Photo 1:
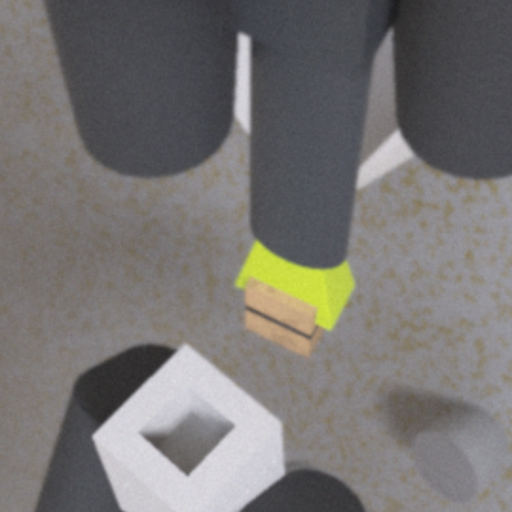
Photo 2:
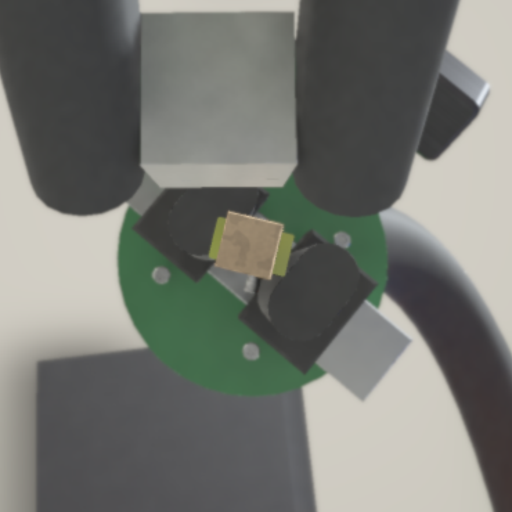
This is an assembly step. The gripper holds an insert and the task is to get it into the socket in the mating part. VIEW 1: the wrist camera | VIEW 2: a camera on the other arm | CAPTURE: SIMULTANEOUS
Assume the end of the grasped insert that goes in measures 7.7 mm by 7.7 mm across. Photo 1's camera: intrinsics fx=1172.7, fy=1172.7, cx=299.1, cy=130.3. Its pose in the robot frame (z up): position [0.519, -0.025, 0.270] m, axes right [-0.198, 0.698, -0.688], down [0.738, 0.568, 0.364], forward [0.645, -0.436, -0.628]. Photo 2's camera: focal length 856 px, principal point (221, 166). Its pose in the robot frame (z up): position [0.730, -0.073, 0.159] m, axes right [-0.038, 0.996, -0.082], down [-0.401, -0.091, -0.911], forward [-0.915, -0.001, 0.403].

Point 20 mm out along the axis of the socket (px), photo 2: (222, 148)
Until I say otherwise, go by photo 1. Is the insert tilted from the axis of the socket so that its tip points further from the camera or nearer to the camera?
Further
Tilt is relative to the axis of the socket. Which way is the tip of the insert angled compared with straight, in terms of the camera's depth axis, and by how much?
Away from the camera, 3°
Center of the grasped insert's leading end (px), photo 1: (293, 315)
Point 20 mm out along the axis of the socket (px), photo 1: (169, 350)
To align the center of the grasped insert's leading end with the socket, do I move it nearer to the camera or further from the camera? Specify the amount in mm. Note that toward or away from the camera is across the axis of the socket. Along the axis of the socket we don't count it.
Nearer, 7 mm
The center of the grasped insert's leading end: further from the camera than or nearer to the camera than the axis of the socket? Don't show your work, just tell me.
Further
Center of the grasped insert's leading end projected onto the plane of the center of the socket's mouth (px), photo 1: (294, 358)
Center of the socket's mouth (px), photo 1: (186, 429)
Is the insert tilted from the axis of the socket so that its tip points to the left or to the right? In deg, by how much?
Left, 2 degrees
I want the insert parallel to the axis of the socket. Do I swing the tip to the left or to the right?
Right
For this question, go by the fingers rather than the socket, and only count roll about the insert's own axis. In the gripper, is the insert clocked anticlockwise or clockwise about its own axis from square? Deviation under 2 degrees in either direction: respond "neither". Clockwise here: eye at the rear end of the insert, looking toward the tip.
Clockwise
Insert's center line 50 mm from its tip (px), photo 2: (259, 250)
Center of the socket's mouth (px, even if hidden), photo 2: (221, 126)
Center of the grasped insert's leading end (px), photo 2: (248, 245)
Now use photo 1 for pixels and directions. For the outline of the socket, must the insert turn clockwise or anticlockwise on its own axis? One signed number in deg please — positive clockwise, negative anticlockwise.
14
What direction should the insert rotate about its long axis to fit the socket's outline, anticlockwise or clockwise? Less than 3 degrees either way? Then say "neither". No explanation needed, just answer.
Clockwise
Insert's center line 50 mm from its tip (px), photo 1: (311, 31)
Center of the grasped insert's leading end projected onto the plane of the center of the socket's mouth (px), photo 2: (250, 243)
